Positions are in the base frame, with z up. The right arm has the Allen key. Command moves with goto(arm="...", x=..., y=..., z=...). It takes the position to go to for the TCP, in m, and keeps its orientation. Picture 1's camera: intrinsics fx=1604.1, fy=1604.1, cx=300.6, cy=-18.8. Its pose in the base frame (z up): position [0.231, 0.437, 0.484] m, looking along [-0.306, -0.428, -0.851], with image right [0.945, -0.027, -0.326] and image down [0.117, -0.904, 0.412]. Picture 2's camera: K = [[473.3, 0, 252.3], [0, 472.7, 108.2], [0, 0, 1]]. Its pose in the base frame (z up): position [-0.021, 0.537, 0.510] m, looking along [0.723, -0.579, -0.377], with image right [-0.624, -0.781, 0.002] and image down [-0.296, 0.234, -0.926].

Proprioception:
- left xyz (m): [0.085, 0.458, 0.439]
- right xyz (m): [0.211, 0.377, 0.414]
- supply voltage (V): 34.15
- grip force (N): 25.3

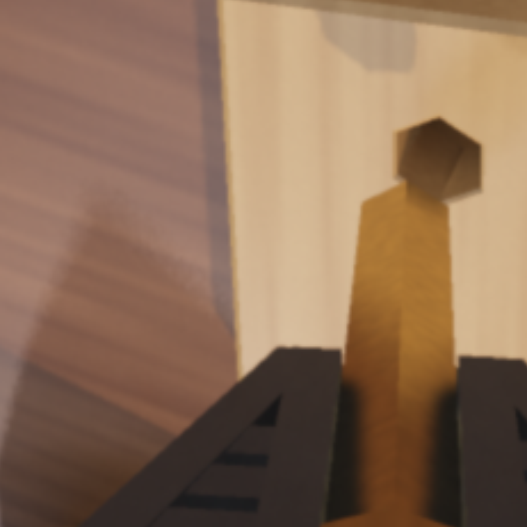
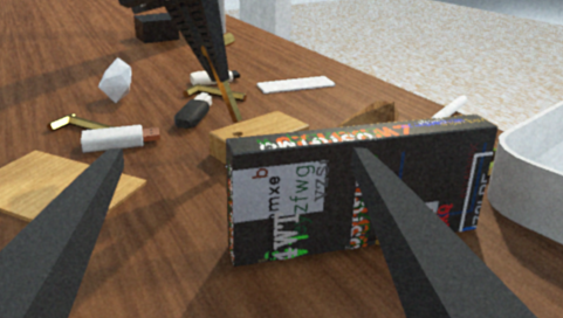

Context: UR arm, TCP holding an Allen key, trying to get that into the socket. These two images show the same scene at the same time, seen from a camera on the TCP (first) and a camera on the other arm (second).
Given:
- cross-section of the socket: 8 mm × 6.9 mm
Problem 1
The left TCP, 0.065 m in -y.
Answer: goto(arm="left", x=0.085, y=0.393, z=0.439)
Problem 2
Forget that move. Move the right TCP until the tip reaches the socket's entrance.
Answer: goto(arm="right", x=0.211, y=0.377, z=0.405)
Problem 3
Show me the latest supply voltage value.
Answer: 34.15 V
